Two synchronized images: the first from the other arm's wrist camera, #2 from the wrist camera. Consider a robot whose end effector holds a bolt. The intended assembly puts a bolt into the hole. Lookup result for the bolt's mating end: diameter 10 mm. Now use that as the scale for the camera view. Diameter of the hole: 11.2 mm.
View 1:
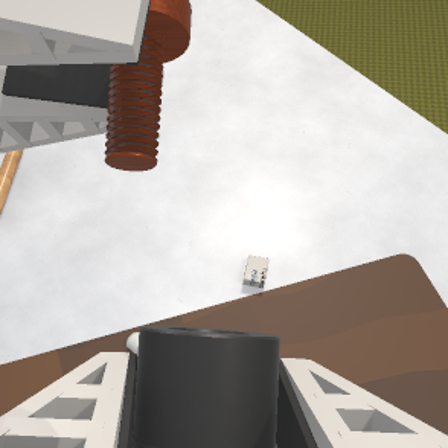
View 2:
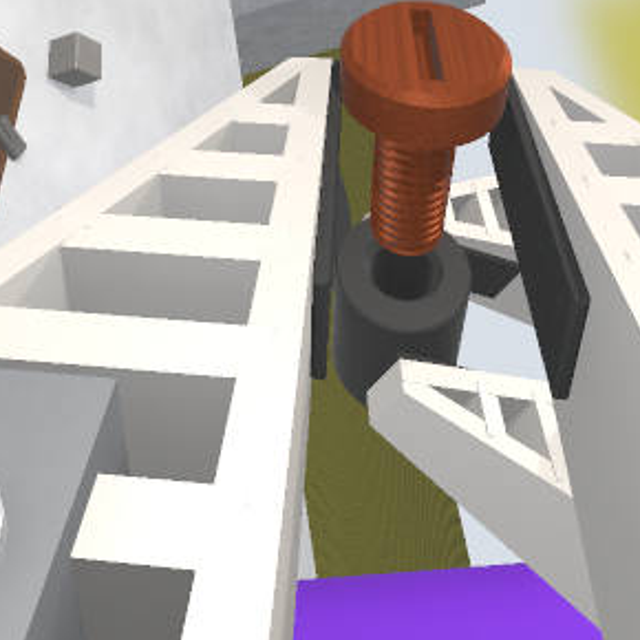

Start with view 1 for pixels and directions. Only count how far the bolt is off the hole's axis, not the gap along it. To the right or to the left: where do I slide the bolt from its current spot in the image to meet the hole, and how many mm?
To the right, 15 mm
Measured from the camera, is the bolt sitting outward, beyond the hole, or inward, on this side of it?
Outward
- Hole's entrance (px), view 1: (208, 330)
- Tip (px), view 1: (130, 164)
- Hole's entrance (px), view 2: (402, 266)
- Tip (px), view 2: (406, 226)
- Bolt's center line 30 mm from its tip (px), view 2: (425, 44)
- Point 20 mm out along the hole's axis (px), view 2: (411, 184)
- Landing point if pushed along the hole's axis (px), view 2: (392, 354)
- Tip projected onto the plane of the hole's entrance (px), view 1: (120, 324)
